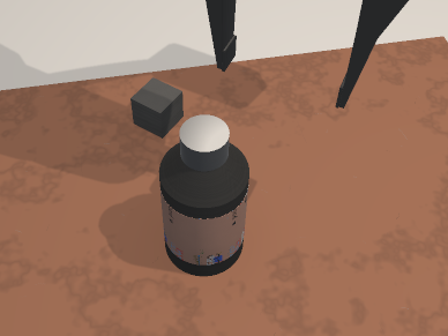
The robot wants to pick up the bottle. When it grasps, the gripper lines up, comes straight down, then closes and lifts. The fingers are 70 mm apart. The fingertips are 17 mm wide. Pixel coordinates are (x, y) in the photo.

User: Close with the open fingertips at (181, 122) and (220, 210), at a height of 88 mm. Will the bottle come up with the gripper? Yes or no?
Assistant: Yes
